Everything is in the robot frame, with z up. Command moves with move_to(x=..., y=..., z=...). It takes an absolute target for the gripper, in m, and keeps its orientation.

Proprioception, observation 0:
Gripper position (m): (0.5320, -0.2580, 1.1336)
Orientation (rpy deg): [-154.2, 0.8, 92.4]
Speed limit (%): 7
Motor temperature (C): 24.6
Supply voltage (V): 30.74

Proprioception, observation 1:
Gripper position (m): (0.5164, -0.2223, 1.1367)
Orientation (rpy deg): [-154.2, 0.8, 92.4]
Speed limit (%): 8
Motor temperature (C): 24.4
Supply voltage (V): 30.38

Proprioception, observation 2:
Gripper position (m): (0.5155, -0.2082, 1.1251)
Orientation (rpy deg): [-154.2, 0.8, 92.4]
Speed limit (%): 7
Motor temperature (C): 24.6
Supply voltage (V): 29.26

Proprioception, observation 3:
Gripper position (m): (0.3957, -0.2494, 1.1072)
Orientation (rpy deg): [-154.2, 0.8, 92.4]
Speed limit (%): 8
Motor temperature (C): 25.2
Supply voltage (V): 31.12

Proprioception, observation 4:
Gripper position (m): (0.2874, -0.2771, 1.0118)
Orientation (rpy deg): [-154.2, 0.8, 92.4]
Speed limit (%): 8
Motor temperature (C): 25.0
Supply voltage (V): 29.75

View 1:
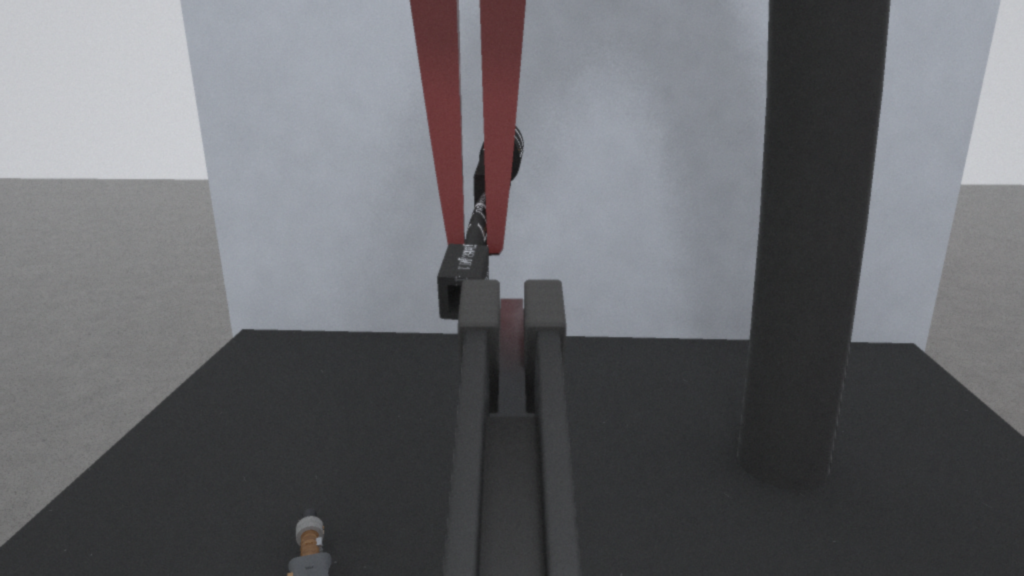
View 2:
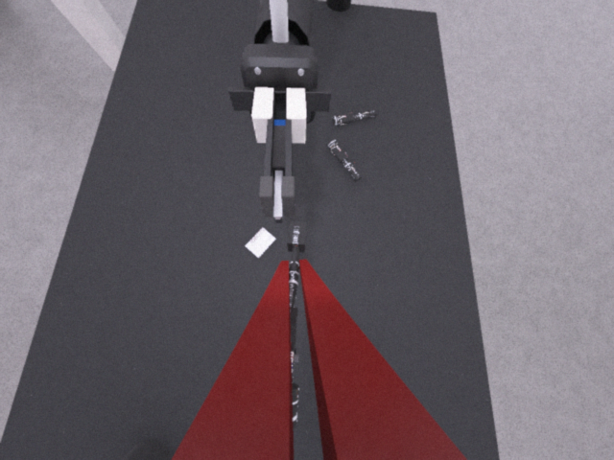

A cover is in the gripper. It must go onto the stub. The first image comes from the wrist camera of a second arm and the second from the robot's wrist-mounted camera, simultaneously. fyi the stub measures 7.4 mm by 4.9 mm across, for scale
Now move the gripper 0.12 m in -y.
move_to(x=0.2874, y=-0.3971, z=1.0118)

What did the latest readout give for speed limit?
8%

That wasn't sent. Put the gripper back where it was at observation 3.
move_to(x=0.3957, y=-0.2494, z=1.1072)
